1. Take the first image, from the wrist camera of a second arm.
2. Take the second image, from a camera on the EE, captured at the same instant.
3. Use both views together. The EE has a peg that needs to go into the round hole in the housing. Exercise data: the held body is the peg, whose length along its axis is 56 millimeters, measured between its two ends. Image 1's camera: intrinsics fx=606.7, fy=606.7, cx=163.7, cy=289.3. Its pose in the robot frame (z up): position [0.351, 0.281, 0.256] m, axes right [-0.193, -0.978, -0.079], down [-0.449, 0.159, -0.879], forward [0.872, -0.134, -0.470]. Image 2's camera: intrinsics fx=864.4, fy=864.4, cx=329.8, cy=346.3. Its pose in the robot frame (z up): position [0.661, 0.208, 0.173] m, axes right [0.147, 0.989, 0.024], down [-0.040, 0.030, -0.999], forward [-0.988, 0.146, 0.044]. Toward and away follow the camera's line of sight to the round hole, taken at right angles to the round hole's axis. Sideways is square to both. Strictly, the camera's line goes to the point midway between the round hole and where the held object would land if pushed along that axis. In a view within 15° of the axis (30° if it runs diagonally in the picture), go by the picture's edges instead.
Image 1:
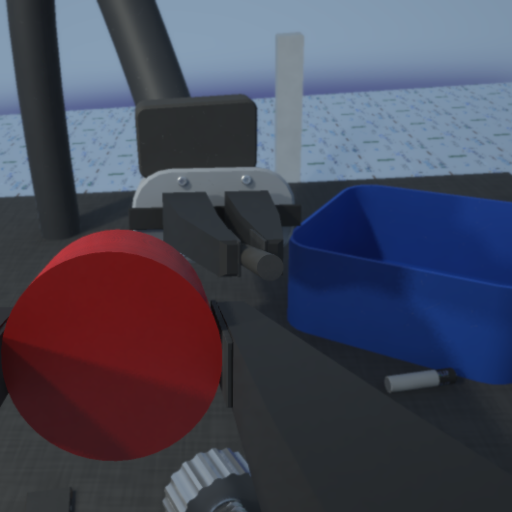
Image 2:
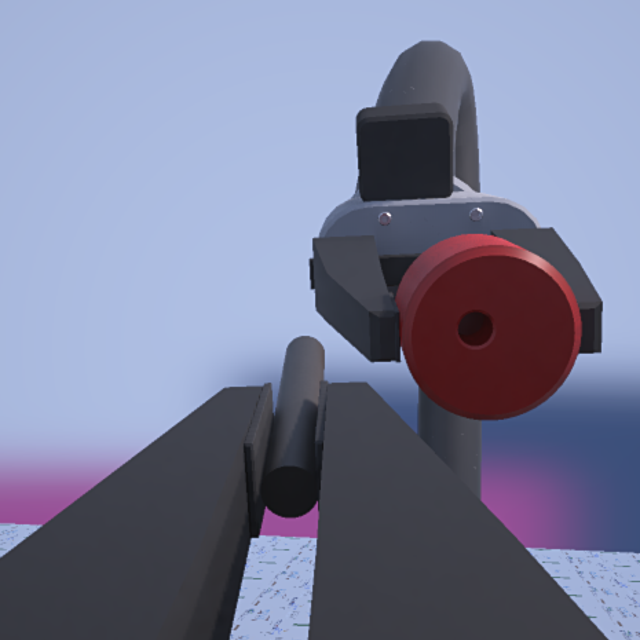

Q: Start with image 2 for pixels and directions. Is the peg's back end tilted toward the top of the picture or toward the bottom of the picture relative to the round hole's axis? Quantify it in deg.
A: down, 6 degrees
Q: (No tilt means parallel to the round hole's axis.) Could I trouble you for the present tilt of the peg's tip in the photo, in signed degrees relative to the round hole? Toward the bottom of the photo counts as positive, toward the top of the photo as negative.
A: -6°
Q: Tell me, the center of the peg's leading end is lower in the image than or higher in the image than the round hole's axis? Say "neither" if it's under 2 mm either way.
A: neither
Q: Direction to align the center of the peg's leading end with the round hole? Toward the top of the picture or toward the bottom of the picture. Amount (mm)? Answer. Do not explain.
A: down, 1 mm
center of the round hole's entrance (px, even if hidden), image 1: (136, 307)
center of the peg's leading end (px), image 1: (270, 267)
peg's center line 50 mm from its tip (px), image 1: (244, 254)
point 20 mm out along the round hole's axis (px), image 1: (138, 287)
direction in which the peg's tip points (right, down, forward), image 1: [0.02, 0.13, -0.99]
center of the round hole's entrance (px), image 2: (475, 329)
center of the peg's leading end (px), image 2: (305, 354)
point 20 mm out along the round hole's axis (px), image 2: (491, 348)
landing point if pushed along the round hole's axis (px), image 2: (310, 325)
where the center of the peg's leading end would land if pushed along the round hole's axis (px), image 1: (294, 292)
